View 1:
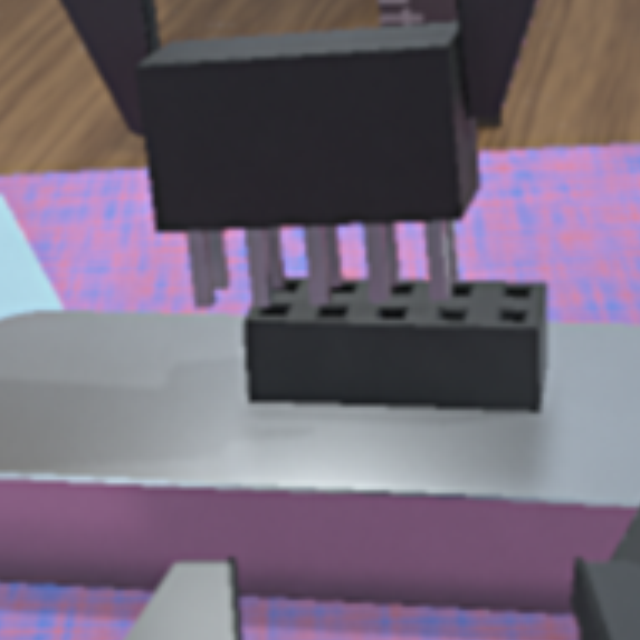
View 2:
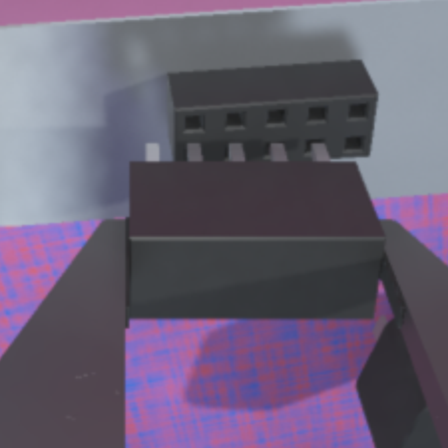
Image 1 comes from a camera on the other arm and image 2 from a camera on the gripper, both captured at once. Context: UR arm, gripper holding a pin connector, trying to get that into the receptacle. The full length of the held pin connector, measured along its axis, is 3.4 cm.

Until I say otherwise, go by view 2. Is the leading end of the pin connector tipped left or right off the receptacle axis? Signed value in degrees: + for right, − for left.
2
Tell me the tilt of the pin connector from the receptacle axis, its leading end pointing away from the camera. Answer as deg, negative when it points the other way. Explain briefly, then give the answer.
If it were straight, the pin connector would be seen about 41° from end-on
It's seen about 33° from end-on
Its tail end leans 41 - 33 = 8° toward the camera, so its leading end points away from the camera
=> 8
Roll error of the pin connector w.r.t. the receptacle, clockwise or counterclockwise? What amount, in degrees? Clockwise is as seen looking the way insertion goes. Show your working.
Across its leading end, its midline runs from [145, 166] to [321, 166]
Matched to the receptacle, that would run from [146, 169] to [322, 163]
So it's rolled about 2° clockwise
=> clockwise, 2°
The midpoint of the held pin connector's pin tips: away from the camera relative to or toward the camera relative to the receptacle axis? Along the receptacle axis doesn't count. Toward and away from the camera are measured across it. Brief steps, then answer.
View 2: leading end at [233, 166], receptacle at [275, 134]
View 1: leading end at [327, 292], receptacle at [395, 300]
Let g be the gap along the axis, d the offset away from view 2's camera, and s the offset to the right in view 2
s ≈ -9.4 mm
In view 2 it looks 3.5 mm out along the axis: 0.64 g + 0.76 d + 0.03 s = 3.5
In view 1 it looks 1.4 mm out along the axis: 0.91 g - 0.41 d + 0.05 s = 1.4
Solving: g = 3.1 mm, d = 2.4 mm
=> away
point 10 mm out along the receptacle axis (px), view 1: [392, 233]
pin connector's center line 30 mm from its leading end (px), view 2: [251, 263]
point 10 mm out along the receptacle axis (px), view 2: [285, 167]
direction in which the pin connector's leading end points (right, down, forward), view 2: [0.00, -0.45, 0.89]
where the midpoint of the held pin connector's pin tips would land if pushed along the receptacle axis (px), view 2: [231, 156]
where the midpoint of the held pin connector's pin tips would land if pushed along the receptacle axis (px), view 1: [328, 313]
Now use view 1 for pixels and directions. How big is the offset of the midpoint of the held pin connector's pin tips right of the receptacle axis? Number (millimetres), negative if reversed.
-9.2
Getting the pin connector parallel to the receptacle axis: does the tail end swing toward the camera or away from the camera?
toward
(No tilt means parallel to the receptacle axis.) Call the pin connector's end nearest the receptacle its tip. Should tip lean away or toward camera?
away
